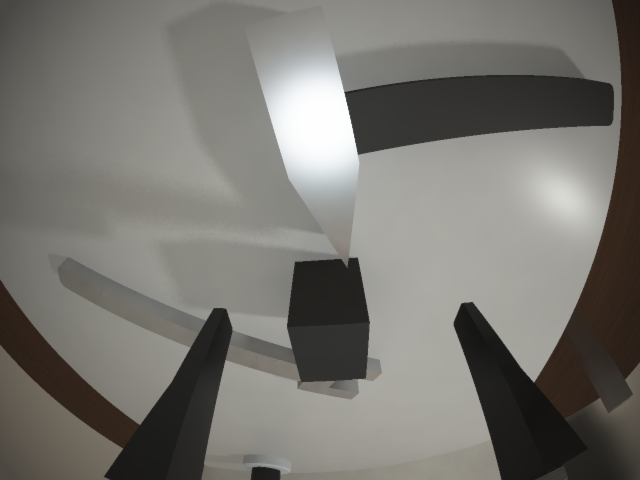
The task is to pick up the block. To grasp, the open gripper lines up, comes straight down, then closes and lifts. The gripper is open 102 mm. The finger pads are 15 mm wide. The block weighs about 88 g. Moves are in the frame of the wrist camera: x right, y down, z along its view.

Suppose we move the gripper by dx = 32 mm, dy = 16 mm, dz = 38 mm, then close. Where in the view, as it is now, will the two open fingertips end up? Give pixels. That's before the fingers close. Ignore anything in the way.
[306, 328] and [471, 319]

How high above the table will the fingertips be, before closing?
31 mm

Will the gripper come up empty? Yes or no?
Yes
